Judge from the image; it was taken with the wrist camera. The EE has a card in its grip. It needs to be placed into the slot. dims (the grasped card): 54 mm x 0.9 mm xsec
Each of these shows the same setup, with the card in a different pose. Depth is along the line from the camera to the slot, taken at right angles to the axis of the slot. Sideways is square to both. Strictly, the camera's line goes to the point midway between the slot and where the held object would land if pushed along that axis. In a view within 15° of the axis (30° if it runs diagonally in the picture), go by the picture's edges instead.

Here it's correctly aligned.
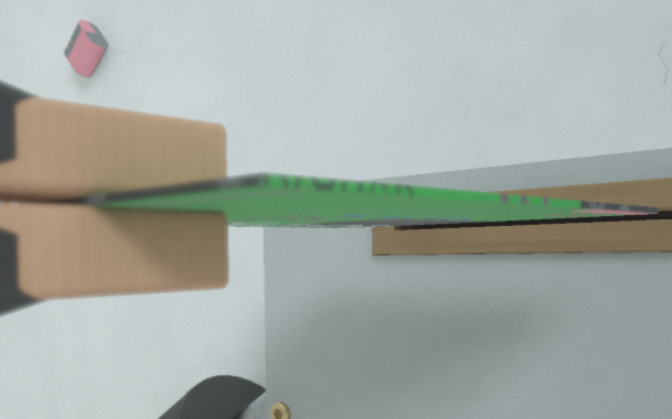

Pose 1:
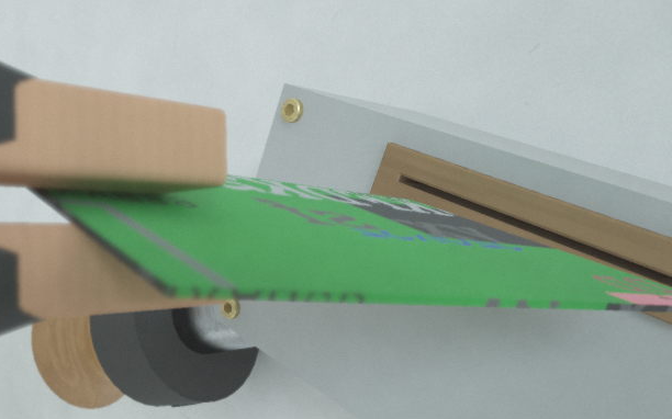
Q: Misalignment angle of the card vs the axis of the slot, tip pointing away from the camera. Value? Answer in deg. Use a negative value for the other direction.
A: -9

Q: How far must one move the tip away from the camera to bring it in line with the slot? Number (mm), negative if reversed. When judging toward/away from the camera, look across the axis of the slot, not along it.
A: 7

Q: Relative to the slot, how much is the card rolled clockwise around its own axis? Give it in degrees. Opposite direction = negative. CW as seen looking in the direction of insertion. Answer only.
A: -4

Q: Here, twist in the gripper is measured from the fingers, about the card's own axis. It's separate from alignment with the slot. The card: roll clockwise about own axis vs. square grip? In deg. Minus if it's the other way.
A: 19
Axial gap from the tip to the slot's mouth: 12 mm

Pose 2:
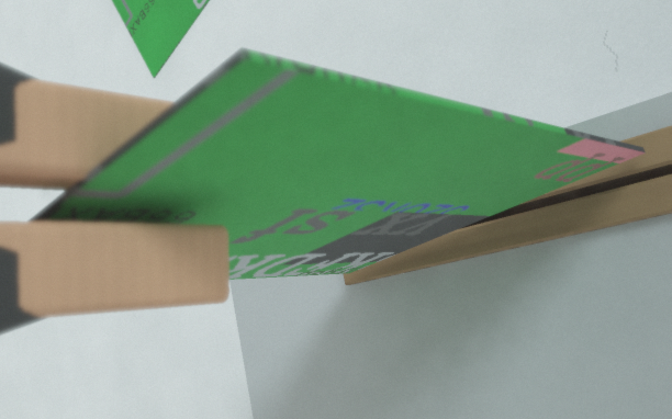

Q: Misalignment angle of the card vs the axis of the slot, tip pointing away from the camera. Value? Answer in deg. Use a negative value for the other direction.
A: 0

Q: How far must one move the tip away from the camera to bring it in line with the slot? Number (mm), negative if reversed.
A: -2

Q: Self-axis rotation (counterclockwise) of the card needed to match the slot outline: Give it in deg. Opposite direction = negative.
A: -8

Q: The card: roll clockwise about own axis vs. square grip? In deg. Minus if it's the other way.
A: -20
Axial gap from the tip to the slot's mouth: 2 mm

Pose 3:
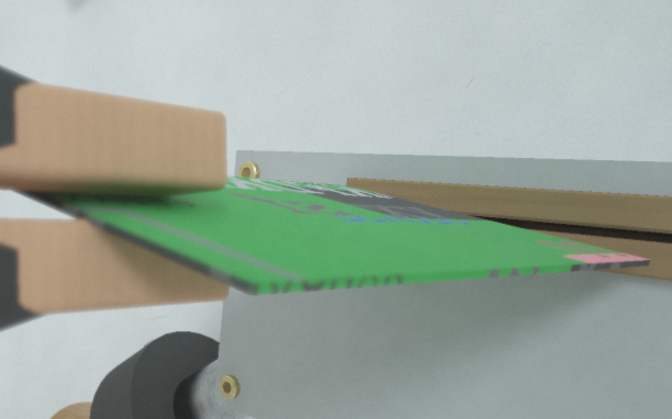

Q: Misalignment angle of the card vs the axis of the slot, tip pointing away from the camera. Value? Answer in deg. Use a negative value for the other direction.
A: 0

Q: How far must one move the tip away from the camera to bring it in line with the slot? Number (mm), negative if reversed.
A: -4

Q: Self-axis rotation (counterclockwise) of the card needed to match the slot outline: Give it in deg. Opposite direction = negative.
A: 8

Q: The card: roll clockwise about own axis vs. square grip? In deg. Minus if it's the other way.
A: 16
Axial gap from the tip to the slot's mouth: 3 mm

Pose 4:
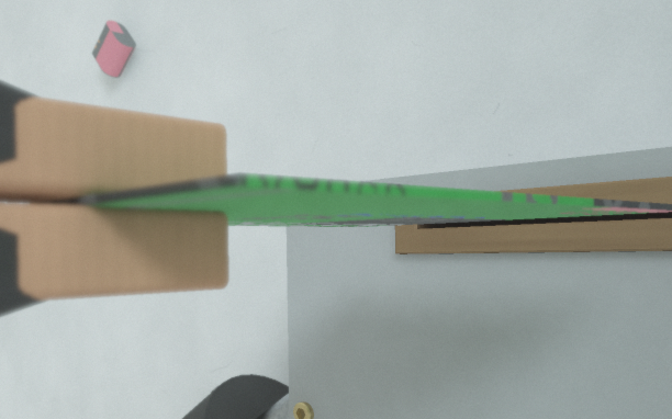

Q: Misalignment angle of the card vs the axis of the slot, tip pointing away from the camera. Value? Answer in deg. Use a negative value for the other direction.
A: 0

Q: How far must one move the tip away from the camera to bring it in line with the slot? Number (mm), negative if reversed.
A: 0

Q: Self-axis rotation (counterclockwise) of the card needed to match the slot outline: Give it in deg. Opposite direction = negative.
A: 0

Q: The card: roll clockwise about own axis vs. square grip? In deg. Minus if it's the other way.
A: 0
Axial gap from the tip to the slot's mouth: 20 mm

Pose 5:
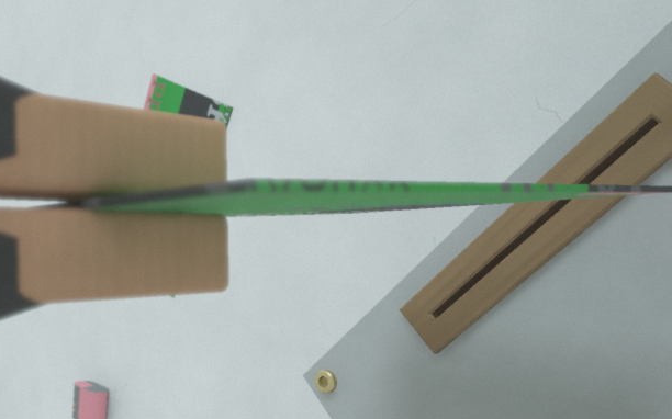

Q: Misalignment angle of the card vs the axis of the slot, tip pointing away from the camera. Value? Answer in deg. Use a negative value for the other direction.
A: -1

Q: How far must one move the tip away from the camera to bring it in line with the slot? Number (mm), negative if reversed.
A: 1

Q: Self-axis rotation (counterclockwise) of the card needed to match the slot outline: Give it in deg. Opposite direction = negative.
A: 41

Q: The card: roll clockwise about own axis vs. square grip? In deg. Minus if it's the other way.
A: 0
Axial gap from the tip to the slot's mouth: 23 mm

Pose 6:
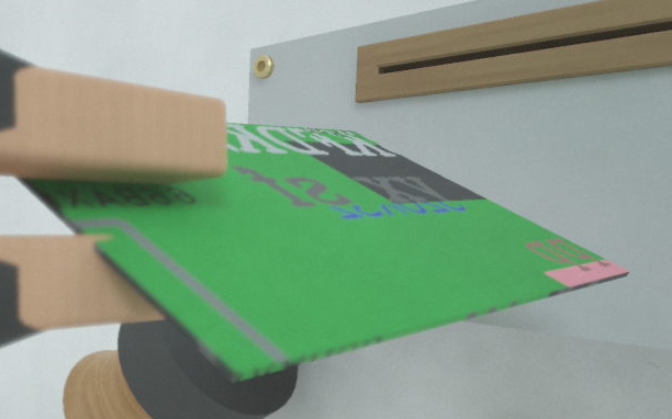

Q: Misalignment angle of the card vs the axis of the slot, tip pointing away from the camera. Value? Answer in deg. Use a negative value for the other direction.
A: 1

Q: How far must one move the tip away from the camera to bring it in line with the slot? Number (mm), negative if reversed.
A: 11

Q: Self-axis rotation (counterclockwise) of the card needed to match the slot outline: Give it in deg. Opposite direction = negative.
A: 27

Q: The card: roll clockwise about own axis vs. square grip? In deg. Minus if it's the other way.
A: 31
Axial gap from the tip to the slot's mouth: 15 mm

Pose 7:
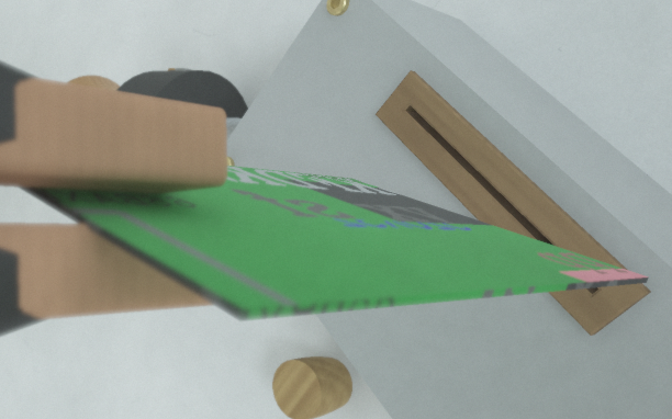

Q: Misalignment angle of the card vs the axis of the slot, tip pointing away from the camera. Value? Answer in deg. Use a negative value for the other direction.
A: 0

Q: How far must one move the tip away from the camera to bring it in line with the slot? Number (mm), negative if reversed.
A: 9

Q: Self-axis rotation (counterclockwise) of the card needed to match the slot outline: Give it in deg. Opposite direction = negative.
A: -27

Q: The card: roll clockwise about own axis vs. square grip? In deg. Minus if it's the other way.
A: 21
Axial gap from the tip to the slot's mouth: 23 mm
